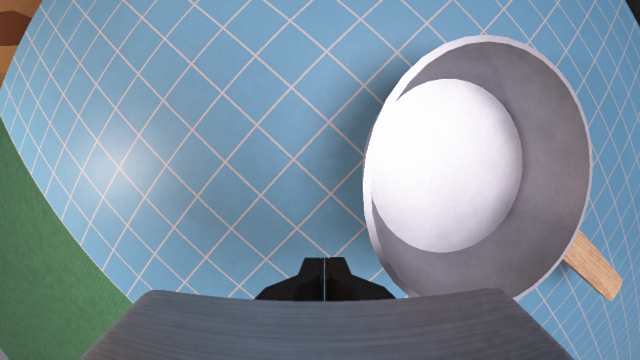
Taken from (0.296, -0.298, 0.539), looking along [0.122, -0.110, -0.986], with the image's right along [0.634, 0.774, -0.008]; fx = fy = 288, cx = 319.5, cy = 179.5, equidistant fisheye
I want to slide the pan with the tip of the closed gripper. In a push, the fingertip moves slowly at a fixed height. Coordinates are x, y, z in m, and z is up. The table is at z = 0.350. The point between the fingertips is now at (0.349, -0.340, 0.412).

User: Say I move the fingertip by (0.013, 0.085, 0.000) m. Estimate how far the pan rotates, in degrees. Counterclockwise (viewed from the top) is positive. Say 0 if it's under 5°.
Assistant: -13

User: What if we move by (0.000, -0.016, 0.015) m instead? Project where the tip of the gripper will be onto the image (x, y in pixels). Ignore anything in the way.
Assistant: (297, 307)

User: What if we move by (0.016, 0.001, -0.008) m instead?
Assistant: (344, 285)
